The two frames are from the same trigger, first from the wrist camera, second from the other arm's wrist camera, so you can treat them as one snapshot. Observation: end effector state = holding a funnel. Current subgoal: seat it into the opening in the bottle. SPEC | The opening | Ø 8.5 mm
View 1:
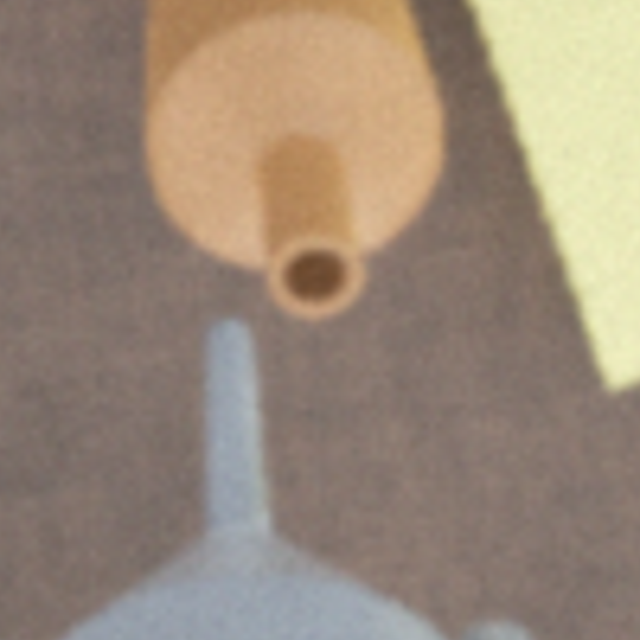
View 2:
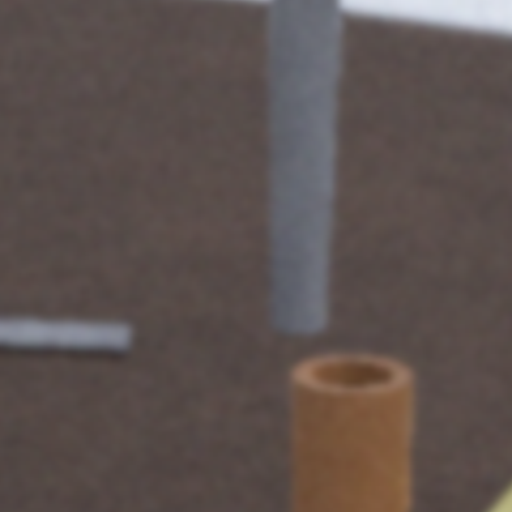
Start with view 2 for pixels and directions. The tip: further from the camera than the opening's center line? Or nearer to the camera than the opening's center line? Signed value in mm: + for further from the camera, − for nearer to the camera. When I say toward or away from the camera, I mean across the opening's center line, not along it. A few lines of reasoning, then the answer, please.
View 2: tip at (297, 324), opening at (352, 374)
View 1: tip at (228, 337), opening at (316, 276)
Let g be the gap along the axis, d the offset away from view 2's camera, and s the offset to the right in view 2
s ≈ -5.3 mm
In view 2 it looks 4.5 mm out along the axis: 0.95 g + 0.31 d = 4.5
In view 1 it looks -11.4 mm across the axis (right is positive): 0.83 d + 0.57 s = -11.4
Solving: g = 8.0 mm, d = -10.1 mm
Answer: -10.1
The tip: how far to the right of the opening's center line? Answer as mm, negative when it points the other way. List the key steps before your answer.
Tip at (297, 324), opening at (352, 374)
Gap along the axis ≈ 8.2 mm
Pushed straight in, it lands at (297, 406)
Its miss has a component of 55.1 px to the left
Scale that way ≈ 10.34 px/mm
Offset = 55.1 / 10.34 = 5.3 mm
Answer: -5.3
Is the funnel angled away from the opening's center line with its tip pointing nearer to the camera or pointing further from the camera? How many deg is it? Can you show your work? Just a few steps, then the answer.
Tip at (297, 324)
20 mm back along its center line: (303, 114)
If it were straight, that would be at (300, 112)
The difference has a component of 1.1 px nearer to the camera
At about 2.23 px/mm, that's 1.1 / 2.23 = 0.5 mm
Its rear end leans asin(0.5 / 20) = 1° that way, so its tip points further from the camera
Answer: further, 1°
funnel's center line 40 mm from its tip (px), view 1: (240, 576)
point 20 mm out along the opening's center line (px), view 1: (330, 374)
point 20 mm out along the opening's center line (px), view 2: (356, 176)
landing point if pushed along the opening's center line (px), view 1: (225, 299)
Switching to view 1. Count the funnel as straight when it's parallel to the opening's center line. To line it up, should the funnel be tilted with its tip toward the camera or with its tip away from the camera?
Tilt it 2° with its tip away from the camera.
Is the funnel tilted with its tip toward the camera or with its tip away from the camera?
It's tilted 2° with its tip toward the camera.
